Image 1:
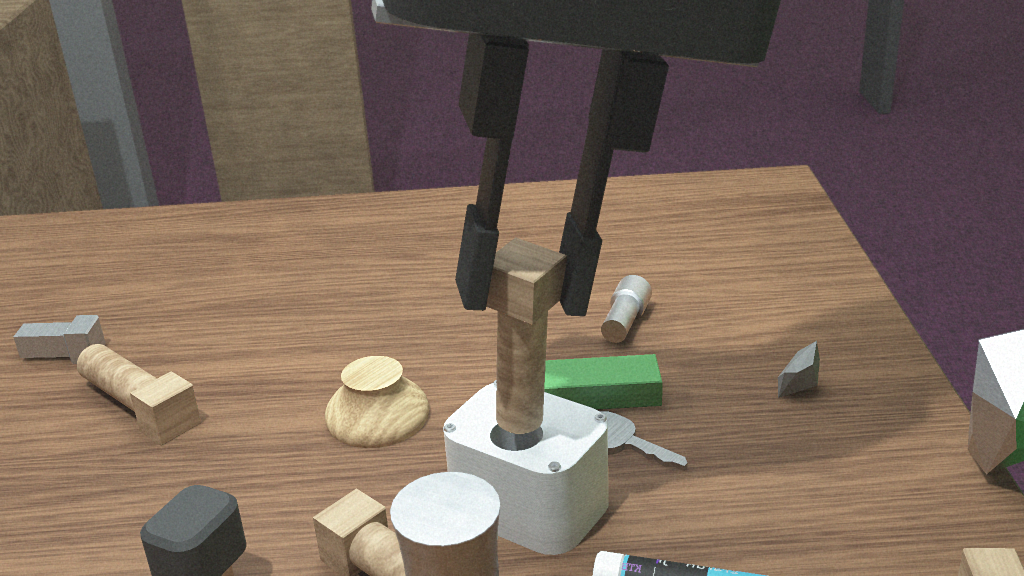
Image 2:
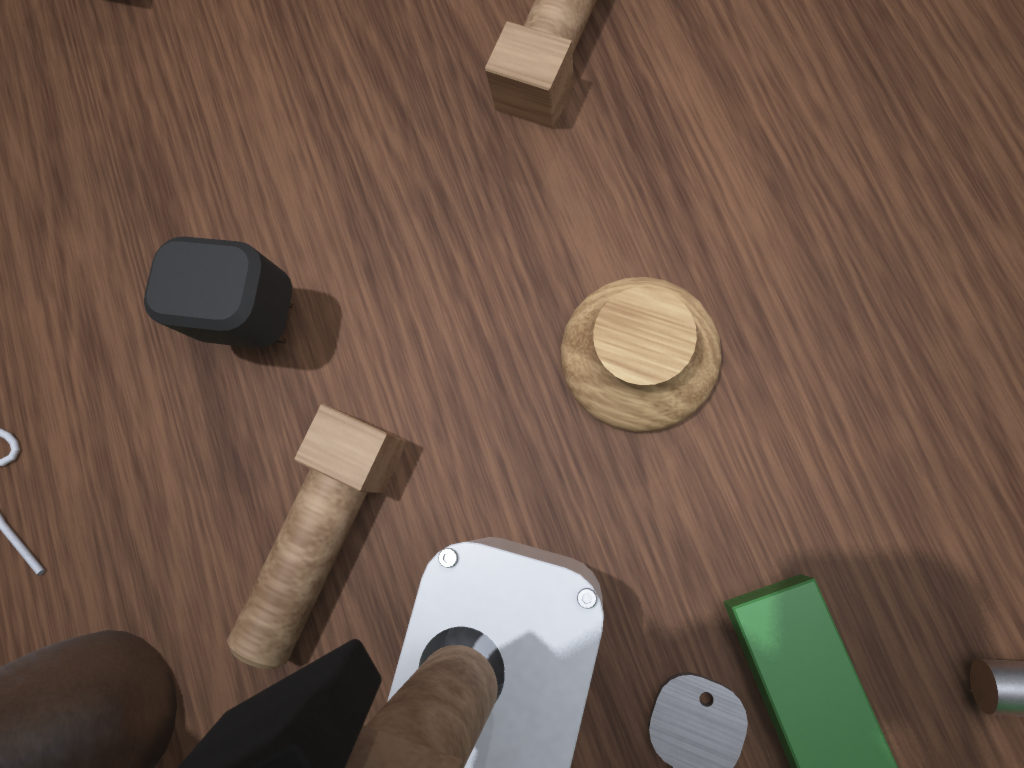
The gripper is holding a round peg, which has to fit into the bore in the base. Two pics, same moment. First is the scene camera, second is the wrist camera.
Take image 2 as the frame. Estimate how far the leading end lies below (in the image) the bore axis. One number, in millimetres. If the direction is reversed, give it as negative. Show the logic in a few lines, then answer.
Leading end at [459, 683], bore at [461, 672]
Gap along the axis ≈ 5.9 mm
Pushed straight in, it lands at [464, 678]
Its miss has a component of 5.4 px toward the bottom of the picture
Scale that way ≈ 4.29 px/mm
Offset = 5.4 / 4.29 = 1.3 mm
So: 1.3
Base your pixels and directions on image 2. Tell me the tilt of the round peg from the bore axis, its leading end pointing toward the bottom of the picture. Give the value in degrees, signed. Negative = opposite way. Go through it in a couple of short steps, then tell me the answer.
Leading end at [459, 683]
30 mm back along its center line: [425, 733]
If it were straight, that would be at [429, 720]
The difference has a component of 14.1 px toward the bottom of the picture
At about 5.49 px/mm, that's 14.1 / 5.49 = 2.6 mm
Its rear end leans asin(2.6 / 30) = 5° that way, so its leading end points toward the top of the picture
So: -5
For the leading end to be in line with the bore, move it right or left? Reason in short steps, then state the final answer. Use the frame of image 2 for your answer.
Leading end at [459, 683], bore at [461, 672]
Gap along the axis ≈ 5.9 mm
Pushed straight in, it lands at [464, 678]
Its miss has a component of 3.0 px right
Scale that way ≈ 3.98 px/mm
Offset = 3.0 / 3.98 = 0.8 mm
So: Left
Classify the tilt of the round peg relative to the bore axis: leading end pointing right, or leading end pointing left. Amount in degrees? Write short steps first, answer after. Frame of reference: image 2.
Leading end at [459, 683]
30 mm back along its center line: [425, 733]
If it were straight, that would be at [429, 720]
The difference has a component of 4.4 px left
At about 4.99 px/mm, that's 4.4 / 4.99 = 0.9 mm
Its rear end leans asin(0.9 / 30) = 2° that way, so its leading end points right
So: 2 degrees right
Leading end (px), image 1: [519, 421]
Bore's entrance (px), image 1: [516, 434]
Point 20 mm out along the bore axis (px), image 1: [513, 394]
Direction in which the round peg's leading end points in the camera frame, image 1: [-0.02, 0.84, 0.55]
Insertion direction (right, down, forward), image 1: [0.05, 0.87, 0.50]
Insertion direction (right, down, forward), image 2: [0.13, 0.19, 0.97]
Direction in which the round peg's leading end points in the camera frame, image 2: [0.15, 0.10, 0.98]
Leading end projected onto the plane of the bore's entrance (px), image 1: [520, 433]
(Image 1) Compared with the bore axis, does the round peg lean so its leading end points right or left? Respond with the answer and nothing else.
Left
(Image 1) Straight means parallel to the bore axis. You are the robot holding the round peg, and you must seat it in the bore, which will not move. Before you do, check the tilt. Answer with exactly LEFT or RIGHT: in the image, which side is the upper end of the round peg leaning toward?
RIGHT
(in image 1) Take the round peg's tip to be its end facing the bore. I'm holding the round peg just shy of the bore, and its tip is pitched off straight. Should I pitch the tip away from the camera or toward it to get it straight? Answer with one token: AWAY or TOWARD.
TOWARD
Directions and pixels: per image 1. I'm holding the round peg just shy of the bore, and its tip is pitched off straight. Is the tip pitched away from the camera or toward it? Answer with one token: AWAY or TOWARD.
AWAY
